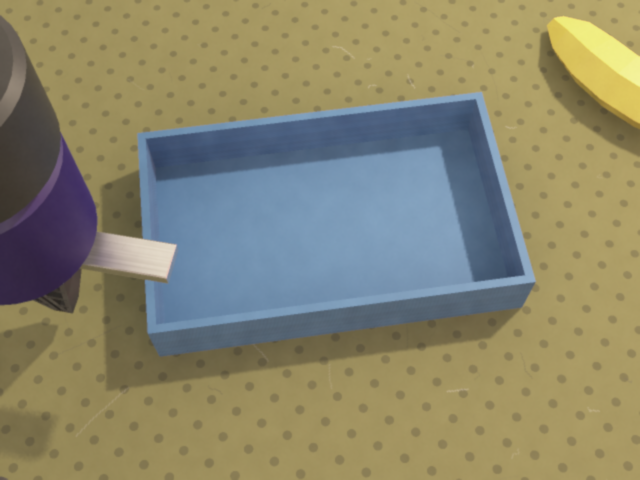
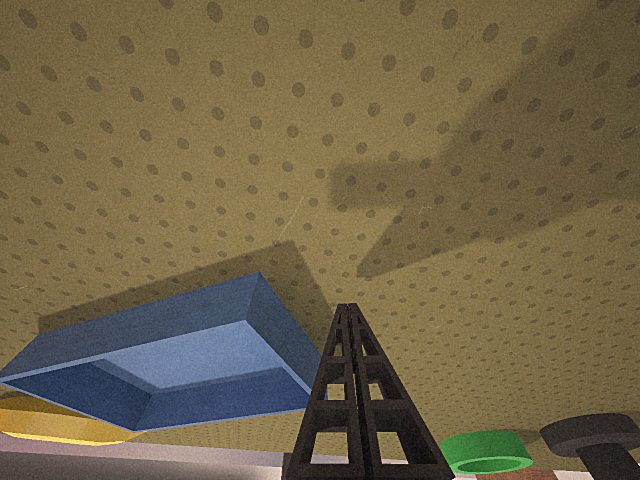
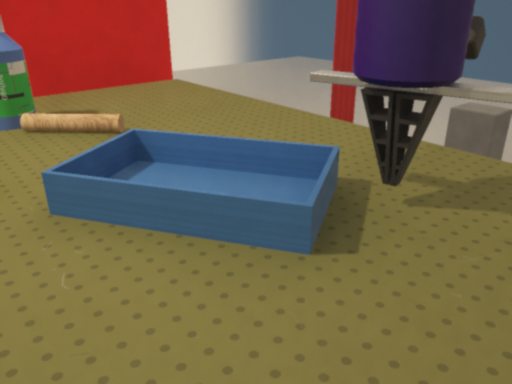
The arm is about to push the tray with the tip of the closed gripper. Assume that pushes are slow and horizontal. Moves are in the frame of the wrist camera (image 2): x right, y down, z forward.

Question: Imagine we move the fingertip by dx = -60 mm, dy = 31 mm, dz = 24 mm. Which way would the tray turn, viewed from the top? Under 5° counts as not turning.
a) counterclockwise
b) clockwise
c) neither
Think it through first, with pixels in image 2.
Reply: The push goes from (346, 308) to (247, 347).
In image 2, it goes mostly left.
The center of mass is at (186, 362). Projected to the push's height, it's at (182, 371).
The push's line passes through the center of mass.
Pushing left, through the center of mass, slides it with almost no turn.
Answer: c

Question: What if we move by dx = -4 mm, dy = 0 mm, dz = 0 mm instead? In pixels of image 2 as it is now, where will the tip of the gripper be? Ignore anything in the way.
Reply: (338, 308)

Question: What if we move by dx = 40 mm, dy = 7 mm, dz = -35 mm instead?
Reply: (464, 353)
